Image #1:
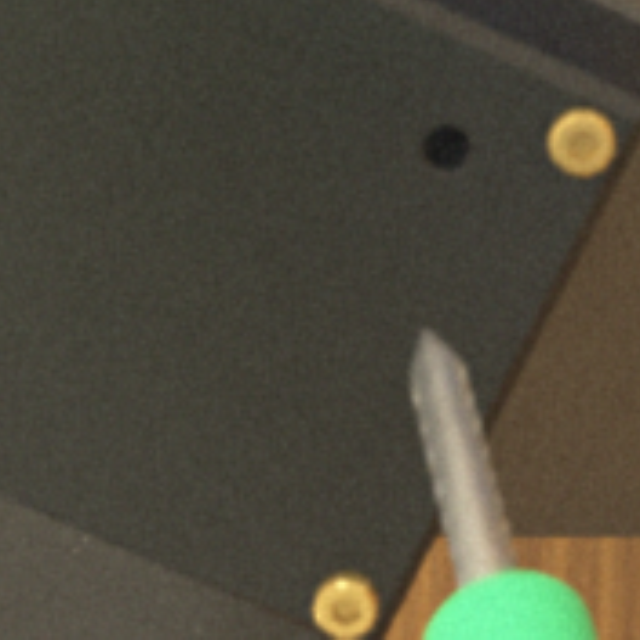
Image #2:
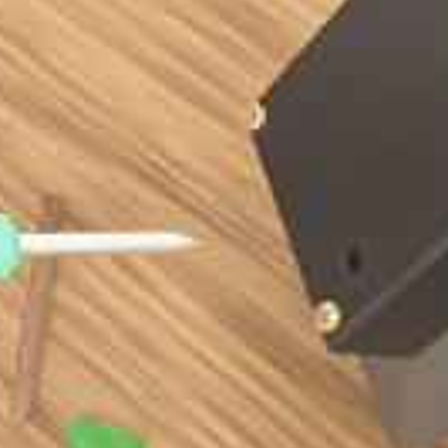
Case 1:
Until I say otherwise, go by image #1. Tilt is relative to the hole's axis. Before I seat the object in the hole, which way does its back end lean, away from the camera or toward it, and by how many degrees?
Away from the camera, by 4.0 degrees.
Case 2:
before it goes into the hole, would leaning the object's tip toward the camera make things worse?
yes
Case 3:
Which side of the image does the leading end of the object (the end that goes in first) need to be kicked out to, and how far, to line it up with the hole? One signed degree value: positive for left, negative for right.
-11.3°
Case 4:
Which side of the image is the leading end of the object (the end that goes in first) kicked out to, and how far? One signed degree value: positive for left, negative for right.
11.3°
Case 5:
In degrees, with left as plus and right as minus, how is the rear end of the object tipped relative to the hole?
-11.3°
